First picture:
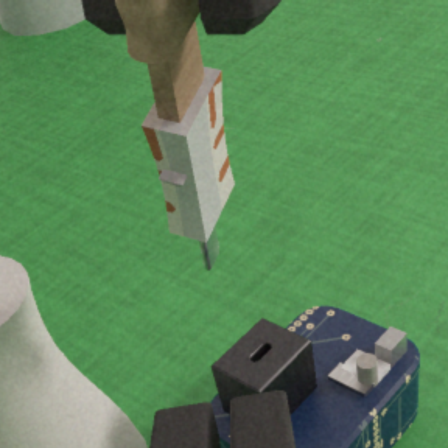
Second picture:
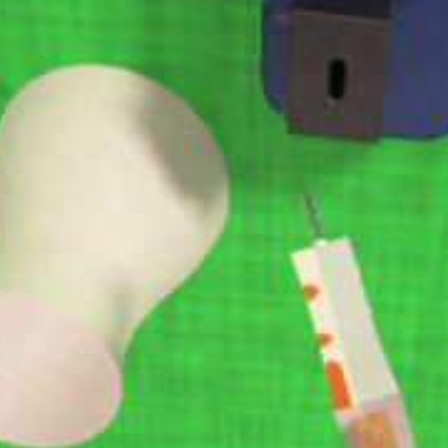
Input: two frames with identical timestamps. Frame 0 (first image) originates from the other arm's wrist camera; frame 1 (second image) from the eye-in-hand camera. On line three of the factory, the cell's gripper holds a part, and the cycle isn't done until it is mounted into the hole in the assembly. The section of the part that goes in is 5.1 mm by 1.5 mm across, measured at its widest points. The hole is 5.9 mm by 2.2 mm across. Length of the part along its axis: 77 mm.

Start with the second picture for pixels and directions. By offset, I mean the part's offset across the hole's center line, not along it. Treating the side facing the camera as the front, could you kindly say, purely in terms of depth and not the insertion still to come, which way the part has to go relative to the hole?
Toward the front

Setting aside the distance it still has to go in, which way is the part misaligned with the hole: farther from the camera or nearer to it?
Farther

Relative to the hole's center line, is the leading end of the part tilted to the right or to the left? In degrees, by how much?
left, 15 deg

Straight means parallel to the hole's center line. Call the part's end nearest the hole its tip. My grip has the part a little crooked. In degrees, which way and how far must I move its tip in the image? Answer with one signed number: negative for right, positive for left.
-15°

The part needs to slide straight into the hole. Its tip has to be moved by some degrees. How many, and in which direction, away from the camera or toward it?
9 degrees, away from the camera.

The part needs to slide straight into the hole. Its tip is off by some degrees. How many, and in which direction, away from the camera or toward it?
9 degrees, toward the camera.

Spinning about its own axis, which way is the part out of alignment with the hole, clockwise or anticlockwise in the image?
It's out anticlockwise.

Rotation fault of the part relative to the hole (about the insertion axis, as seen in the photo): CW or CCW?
CCW

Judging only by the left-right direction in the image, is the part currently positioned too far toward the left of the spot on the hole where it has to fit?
Yes
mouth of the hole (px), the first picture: [260, 352]
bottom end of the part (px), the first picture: [212, 259]
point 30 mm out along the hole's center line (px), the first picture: [238, 239]
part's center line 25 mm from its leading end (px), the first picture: [194, 163]
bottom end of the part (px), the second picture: [308, 206]
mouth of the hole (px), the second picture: [336, 80]
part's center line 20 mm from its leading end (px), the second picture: [342, 317]
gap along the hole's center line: 28.3 mm
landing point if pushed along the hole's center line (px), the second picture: [319, 115]
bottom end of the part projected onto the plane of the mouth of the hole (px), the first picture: [237, 363]

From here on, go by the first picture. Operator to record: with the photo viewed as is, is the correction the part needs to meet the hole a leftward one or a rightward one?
Rightward
